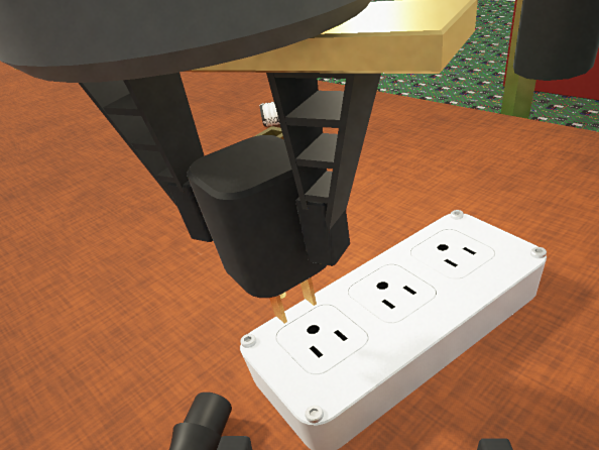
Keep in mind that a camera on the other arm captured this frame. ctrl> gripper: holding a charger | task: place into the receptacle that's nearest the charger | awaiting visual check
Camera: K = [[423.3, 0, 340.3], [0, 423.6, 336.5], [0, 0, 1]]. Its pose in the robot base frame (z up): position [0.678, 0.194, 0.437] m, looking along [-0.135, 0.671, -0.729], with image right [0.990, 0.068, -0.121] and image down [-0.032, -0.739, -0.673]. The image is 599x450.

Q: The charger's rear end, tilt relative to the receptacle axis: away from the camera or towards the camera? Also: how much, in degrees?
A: 0°

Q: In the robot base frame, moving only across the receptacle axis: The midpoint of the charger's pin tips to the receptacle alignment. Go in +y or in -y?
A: +y

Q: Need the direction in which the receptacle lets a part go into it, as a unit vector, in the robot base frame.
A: [0.00, 0.00, -1.00]

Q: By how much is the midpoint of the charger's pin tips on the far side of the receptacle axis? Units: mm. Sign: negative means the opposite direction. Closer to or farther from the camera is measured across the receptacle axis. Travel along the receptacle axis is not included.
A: -3.6

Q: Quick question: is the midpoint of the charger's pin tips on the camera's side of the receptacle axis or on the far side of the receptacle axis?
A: Camera's side

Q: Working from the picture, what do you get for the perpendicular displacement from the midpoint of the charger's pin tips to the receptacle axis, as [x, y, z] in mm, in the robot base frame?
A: [7.6, 6.2, 0.0]
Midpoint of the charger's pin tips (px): [288, 303]
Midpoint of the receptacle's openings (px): [321, 336]
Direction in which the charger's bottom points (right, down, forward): [0.12, 0.68, 0.73]
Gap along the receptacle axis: 25.1 mm
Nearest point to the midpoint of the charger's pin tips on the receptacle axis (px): [310, 291]
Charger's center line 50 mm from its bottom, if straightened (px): [251, 172]
